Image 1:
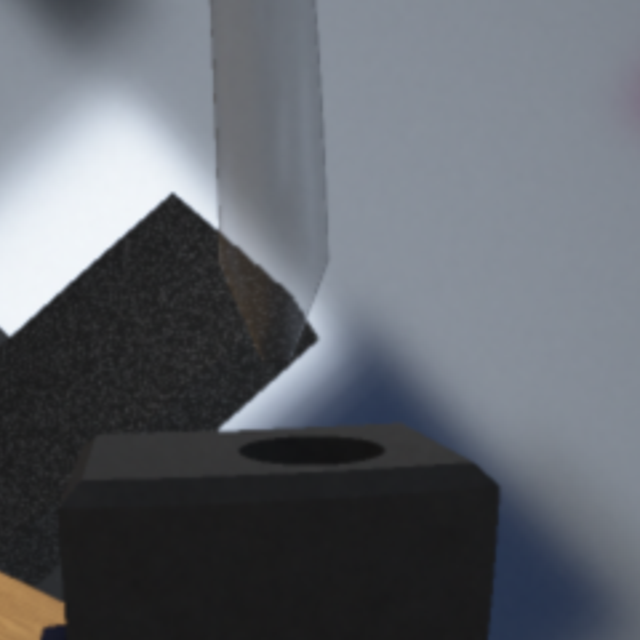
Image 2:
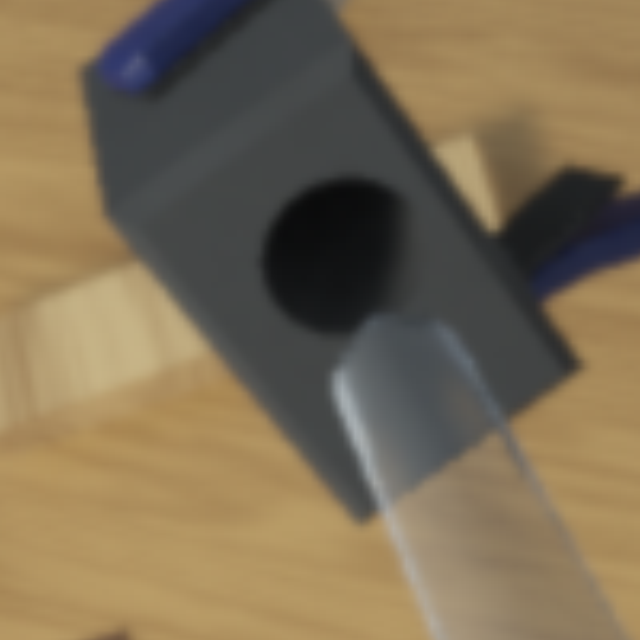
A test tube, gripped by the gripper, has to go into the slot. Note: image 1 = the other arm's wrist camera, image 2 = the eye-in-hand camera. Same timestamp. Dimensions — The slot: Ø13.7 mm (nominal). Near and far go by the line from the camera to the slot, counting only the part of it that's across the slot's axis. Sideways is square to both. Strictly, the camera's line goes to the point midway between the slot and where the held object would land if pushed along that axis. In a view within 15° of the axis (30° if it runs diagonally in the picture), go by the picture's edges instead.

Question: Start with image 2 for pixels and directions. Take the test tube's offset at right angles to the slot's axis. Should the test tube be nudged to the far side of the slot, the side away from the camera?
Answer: No
